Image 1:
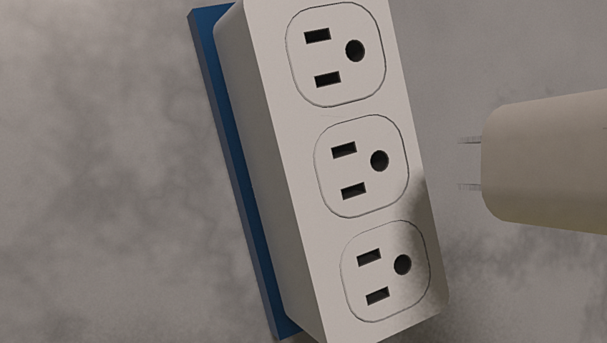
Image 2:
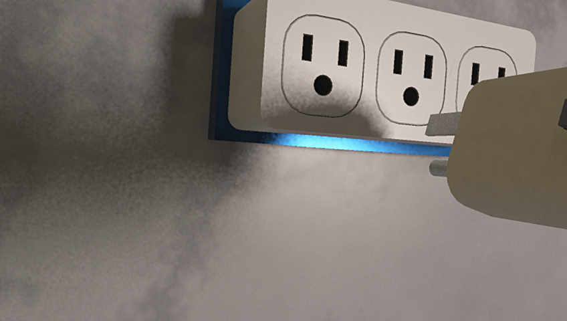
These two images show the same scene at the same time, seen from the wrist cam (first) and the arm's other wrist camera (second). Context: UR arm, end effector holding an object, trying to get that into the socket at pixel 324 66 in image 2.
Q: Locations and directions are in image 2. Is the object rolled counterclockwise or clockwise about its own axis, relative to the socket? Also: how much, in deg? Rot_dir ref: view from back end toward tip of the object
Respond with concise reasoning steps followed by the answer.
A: Across its tip, its midline runs from x=432, y=175 to x=446, y=123
Matched to the socket, that would run from x=437, y=176 to x=441, y=121
So it's rolled about 16° clockwise
So: Clockwise, 16 deg
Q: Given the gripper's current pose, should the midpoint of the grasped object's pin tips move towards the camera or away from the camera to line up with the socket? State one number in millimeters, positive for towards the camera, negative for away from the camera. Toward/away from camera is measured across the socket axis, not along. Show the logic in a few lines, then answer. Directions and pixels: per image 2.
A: Image 2: tip at x=439, y=149, socket at x=324, y=66
Image 1: tip at x=479, y=163, socket at x=387, y=271
Let g be the gap along the axis, d the offset away from image 2's camera, and s the offset downward in image 2
s ≈ 28.3 mm
In image 2 it looks 26.5 mm out along the axis: 0.47 g + 0.86 d - 0.17 s = 26.5
In image 1 it looks 13.5 mm out along the axis: 0.57 g - 0.61 d + 0.54 s = 13.5
Solving: g = 22.6 mm, d = 24.1 mm
So: 24.1
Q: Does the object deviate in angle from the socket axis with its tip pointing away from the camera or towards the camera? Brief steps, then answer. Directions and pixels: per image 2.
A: Tip at x=439, y=149
30 mm back along its center line: x=529, y=149
If it were straight, that would be at x=526, y=153
The difference has a component of 3.8 px away from the camera
At about 3.11 px/mm, that's 3.8 / 3.11 = 1.2 mm
Its back end leans asin(1.2 / 30) = 2° that way, so its tip points towards the camera
So: Towards
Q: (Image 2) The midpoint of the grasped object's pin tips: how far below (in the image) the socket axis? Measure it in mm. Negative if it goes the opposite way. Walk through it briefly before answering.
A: Tip at x=439, y=149, socket at x=324, y=66
Gap along the axis ≈ 22.6 mm
Pushed straight in, it lands at x=394, y=147
Its miss has a component of 86.5 px down in the image
Scale that way ≈ 3.06 px/mm
Offset = 86.5 / 3.06 = 28.3 mm
So: 28.3
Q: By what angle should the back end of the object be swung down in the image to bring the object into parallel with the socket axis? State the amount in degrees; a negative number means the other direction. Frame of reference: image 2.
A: 1
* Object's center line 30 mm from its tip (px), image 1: x=571, y=163
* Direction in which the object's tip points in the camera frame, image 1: [-0.36, -0.01, 0.93]
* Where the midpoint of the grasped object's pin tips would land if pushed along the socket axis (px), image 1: x=429, y=162
